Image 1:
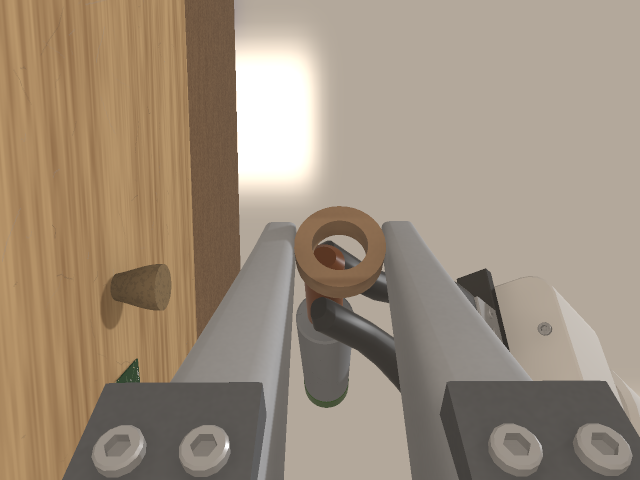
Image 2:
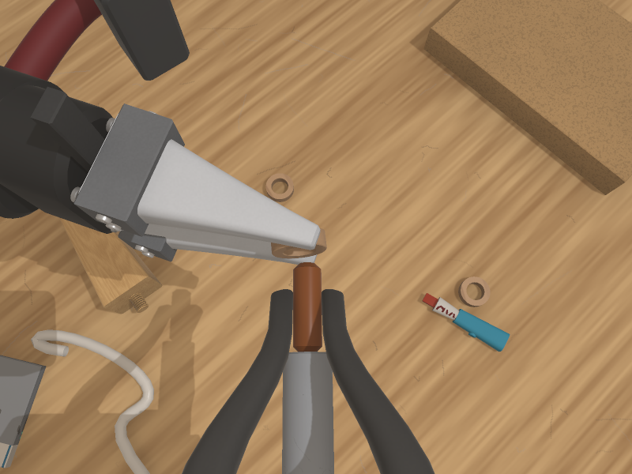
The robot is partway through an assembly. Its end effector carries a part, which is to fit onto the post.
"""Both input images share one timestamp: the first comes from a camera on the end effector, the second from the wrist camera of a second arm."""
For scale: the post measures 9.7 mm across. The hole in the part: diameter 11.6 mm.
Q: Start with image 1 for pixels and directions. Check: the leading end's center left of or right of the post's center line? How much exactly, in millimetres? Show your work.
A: Leading end at (339, 258), post at (323, 257)
Gap along the axis ≈ 3.5 mm
Pushed straight on, it lands at (339, 266)
Its miss has a component of 15.6 px right
Scale that way ≈ 4.46 px/mm
Offset = 15.6 / 4.46 = 3.5 mm
Answer: 3.5 mm right
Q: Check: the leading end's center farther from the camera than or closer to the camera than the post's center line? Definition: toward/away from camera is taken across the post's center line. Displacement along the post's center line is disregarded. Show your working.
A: Image 1: leading end at (339, 258), post at (323, 257)
Image 2: leading end at (299, 251), post at (307, 264)
Let g be the gap along the axis, d the offset away from image 1's camera, and s the offset to the right in image 1
s ≈ 3.5 mm
In image 1 it looks -0.3 mm out along the axis: 0.54 g + 0.84 d - 0.03 s = -0.3
In image 2 it looks 4.2 mm out along the axis: 0.98 g + 0.22 s = 4.2
Solving: g = 3.5 mm, d = -2.5 mm
Answer: Closer
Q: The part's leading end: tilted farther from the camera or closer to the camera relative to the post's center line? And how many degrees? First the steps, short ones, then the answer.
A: Leading end at (339, 258)
10 mm back along its center line: (340, 235)
If it were straight, that would be at (340, 230)
The difference has a component of 4.1 px closer to the camera
At about 4.08 px/mm, that's 4.1 / 4.08 = 1.0 mm
Its tail end leans asin(1.0 / 10) = 6° that way, so its leading end points farther from the camera
Answer: 6° farther
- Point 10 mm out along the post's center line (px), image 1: (323, 231)
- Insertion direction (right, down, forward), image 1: [0.02, 0.57, 0.82]
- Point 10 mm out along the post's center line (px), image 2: (307, 236)
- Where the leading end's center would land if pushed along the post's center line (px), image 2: (299, 261)
